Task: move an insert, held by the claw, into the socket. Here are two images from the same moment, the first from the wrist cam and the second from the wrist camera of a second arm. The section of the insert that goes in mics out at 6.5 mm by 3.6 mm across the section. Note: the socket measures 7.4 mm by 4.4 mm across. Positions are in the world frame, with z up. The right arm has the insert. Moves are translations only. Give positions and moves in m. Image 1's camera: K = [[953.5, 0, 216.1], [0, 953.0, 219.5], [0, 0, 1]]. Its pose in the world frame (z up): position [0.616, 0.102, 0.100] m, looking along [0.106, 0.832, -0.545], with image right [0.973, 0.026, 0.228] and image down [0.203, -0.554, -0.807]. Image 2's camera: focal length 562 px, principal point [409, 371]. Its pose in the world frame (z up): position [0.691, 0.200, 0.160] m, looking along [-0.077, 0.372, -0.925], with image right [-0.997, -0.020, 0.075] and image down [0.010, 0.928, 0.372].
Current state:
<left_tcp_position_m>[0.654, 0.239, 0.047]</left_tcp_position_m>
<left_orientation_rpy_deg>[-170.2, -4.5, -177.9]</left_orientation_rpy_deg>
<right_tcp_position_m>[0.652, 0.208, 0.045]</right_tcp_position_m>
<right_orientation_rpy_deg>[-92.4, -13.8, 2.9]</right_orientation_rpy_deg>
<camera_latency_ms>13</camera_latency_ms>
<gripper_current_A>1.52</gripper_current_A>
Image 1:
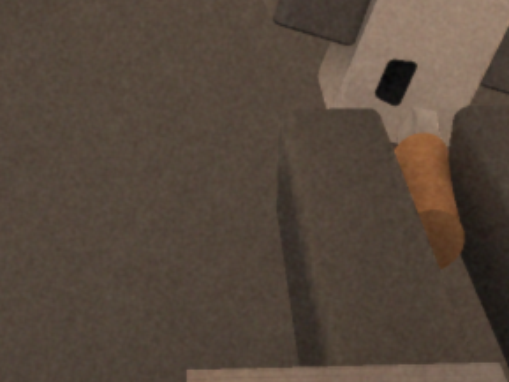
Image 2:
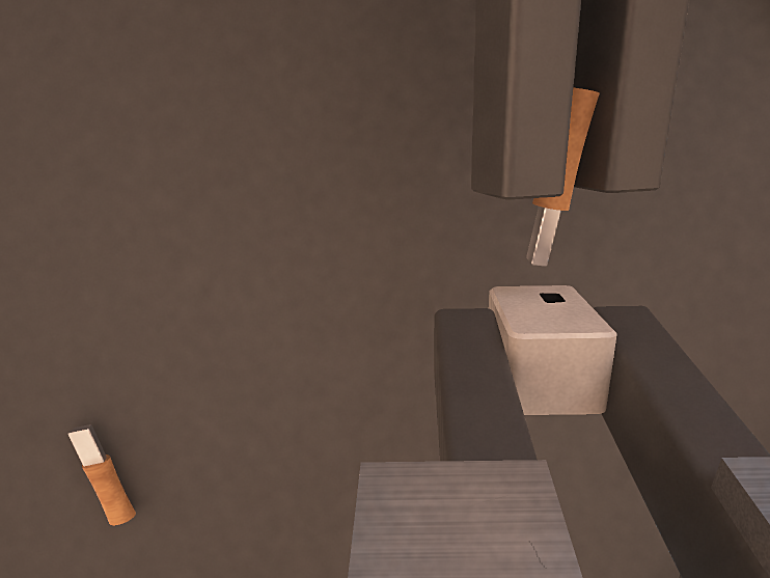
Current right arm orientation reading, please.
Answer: [-92.4, -13.8, 2.9]

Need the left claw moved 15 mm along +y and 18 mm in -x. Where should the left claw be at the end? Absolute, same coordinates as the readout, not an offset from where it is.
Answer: [0.636, 0.254, 0.047]

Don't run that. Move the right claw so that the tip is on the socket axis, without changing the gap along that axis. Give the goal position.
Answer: [0.649, 0.208, 0.048]
